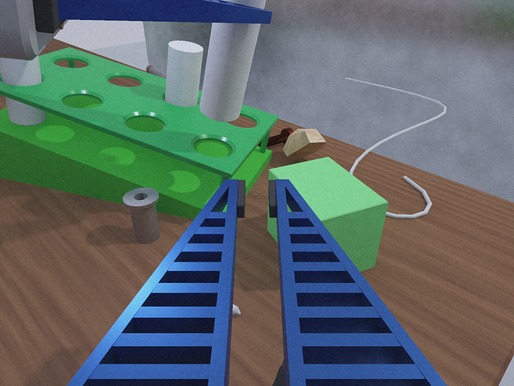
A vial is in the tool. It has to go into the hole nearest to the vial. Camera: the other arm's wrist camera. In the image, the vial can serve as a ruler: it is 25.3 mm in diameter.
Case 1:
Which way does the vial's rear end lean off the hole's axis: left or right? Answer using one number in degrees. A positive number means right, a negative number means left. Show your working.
Tip at (219, 111)
50 mm back along its center line: (234, 32)
If it were straight, that would be at (232, 28)
The difference has a component of 3.1 px right
At about 1.84 px/mm, that's 3.1 / 1.84 = 1.7 mm
Its rear end leans asin(1.7 / 50) = 2° that way, so its tip points left
Answer: +2

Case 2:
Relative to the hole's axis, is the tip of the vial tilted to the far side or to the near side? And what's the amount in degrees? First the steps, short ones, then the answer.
If it were straight, the vial would be seen about 65° from end-on
It's seen about 59° from end-on
Its rear end leans 65 - 59 = 6° to the near side, so its tip points to the far side
Answer: far side, 6°

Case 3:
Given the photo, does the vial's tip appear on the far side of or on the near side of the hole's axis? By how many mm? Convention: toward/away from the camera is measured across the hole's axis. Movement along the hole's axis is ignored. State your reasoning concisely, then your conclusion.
Tip at (219, 111), hole at (213, 145)
Gap along the axis ≈ 25.5 mm
Pushed straight in, it lands at (214, 146)
Its miss has a component of 1.5 px to the near side
Scale that way ≈ 0.75 px/mm
Offset = 1.5 / 0.75 = 2.0 mm
Answer: near side, 2.0 mm
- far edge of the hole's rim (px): (215, 136)
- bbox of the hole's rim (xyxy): [193, 135, 233, 155]
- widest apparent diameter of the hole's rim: 40 px
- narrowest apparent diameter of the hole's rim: 19 px
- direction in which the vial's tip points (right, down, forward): [-0.23, 0.72, 0.65]
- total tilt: 6°
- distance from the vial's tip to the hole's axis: 2.1 mm
